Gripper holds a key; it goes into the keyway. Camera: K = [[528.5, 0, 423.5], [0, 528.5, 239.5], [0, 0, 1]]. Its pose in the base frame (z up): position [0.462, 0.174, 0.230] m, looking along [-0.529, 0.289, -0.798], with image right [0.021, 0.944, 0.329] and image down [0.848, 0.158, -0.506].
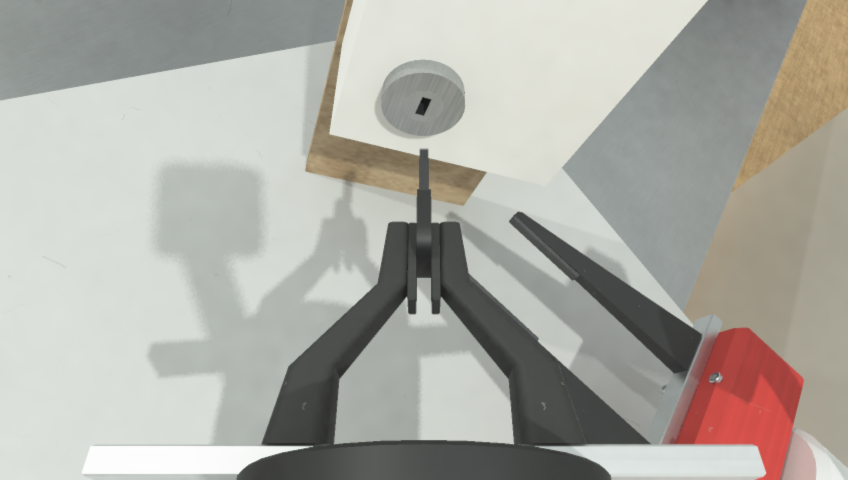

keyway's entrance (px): [423, 106]
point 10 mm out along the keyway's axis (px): [422, 129]
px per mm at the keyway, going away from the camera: 2.3
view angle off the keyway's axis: 43°
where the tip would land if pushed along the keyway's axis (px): [424, 104]
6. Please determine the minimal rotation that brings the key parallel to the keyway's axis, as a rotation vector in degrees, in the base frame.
[0, 1, 0]
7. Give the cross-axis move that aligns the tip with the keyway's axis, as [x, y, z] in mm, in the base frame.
[0.0, 0.0, -1.1]
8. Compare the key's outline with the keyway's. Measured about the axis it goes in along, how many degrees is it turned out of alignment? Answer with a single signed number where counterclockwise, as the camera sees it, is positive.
+19 degrees
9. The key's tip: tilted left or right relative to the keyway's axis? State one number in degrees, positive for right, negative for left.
0
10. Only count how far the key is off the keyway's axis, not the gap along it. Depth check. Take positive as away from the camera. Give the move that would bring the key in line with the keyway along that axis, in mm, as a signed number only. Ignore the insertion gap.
+1
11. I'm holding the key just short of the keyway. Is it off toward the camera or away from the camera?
It's off toward the camera.
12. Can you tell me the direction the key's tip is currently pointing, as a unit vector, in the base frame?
[-1.00, 0.03, -0.02]
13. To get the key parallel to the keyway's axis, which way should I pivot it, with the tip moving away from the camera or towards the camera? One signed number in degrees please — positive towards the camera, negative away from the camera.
1
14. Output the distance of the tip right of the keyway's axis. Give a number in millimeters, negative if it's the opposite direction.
0
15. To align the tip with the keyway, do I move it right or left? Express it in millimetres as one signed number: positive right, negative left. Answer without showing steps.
0
